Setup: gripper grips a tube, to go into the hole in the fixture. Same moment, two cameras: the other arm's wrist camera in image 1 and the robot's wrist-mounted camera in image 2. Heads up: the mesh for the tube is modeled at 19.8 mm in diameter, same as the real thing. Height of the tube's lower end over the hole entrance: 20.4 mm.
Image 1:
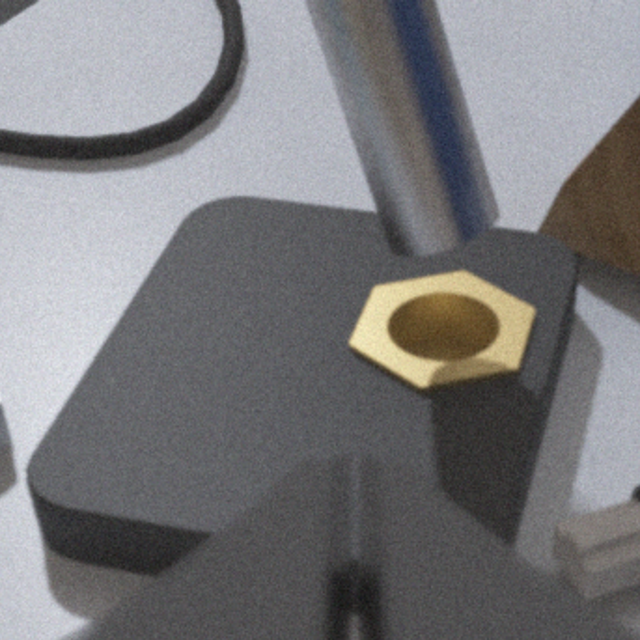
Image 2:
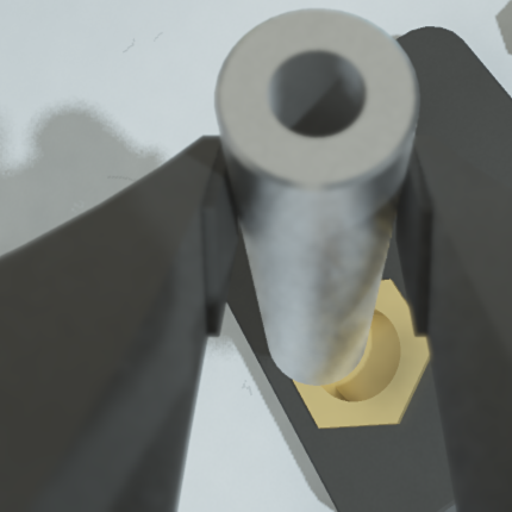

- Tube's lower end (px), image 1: (444, 231)
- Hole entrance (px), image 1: (443, 326)
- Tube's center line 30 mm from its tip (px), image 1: (389, 61)
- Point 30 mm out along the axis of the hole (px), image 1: (445, 182)
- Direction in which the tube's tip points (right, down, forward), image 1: [0.33, 0.83, 0.45]
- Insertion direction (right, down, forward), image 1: [0.03, 0.71, 0.70]
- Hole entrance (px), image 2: (354, 352)
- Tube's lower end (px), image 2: (317, 335)
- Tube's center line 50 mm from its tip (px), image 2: (317, 260)
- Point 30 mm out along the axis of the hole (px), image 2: (297, 327)
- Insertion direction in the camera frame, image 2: [0.40, 0.33, 0.86]
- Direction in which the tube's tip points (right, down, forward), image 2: [0.00, 0.39, 0.92]
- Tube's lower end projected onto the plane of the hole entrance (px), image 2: (354, 351)
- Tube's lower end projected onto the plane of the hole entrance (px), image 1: (443, 326)
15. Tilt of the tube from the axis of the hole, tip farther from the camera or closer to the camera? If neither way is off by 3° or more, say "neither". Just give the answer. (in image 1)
Closer
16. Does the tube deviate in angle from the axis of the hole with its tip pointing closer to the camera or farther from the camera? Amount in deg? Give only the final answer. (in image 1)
Closer, 15.1°
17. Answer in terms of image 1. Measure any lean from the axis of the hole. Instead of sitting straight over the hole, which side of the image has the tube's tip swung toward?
Right
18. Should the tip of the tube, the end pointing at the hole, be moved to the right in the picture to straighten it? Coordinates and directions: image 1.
No
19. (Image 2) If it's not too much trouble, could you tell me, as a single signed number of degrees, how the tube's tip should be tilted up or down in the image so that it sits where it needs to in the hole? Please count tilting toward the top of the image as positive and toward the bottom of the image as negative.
+11.6°
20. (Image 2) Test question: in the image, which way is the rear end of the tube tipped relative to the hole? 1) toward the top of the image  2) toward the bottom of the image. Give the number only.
1
